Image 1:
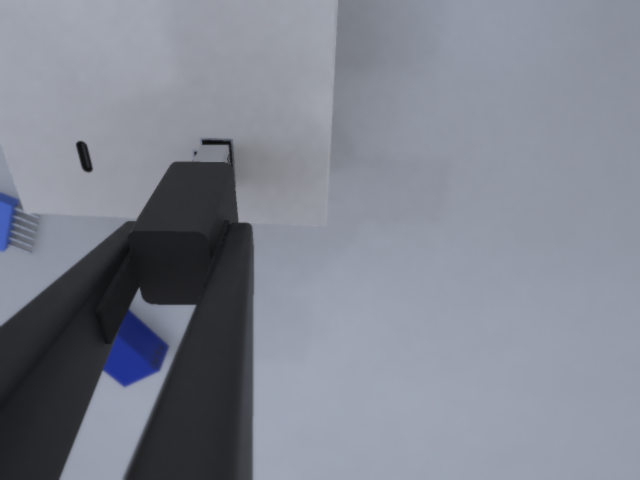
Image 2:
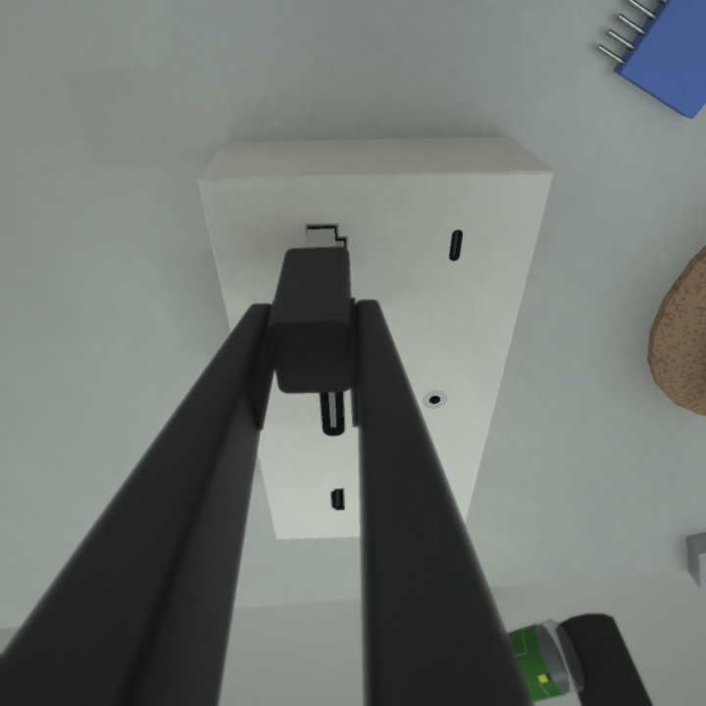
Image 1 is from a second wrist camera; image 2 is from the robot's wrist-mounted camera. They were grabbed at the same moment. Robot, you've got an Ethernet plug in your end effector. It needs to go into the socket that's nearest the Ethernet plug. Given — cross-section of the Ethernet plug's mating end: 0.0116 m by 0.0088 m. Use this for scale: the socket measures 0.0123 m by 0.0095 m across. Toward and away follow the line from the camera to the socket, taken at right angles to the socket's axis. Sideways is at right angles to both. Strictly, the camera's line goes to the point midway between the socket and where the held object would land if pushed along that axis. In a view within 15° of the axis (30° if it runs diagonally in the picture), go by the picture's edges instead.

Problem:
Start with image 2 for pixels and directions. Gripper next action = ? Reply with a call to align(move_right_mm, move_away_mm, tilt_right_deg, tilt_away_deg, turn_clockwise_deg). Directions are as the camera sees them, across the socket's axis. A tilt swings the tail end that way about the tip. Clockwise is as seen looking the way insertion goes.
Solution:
align(0.1, 0.2, 1, -1, 1)

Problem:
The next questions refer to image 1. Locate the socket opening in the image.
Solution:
(218, 162)

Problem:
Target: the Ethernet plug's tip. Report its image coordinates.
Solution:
(217, 166)

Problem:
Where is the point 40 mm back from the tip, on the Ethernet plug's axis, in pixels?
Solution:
(177, 259)

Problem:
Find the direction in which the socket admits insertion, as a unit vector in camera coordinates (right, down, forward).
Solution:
[0.03, -0.56, 0.83]

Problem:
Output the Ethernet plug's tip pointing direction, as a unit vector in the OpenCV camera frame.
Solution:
[0.01, -0.55, 0.84]

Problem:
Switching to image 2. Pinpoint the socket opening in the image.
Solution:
(323, 248)

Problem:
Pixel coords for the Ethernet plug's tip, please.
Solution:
(322, 250)

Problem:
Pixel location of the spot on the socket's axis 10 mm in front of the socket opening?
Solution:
(322, 267)

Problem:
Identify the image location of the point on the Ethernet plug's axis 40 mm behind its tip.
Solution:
(312, 348)

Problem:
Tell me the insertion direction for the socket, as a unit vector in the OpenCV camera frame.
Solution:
[-0.03, -0.61, 0.79]

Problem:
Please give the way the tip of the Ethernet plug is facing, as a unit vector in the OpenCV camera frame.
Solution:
[-0.01, -0.62, 0.78]

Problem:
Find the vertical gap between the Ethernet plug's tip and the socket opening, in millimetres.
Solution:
2 mm

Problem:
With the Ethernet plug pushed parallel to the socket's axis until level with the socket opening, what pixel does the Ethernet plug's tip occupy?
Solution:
(322, 248)

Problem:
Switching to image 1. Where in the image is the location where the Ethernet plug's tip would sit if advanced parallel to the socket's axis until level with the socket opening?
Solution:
(218, 163)

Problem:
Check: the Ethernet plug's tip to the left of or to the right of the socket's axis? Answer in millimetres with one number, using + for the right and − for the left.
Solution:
0
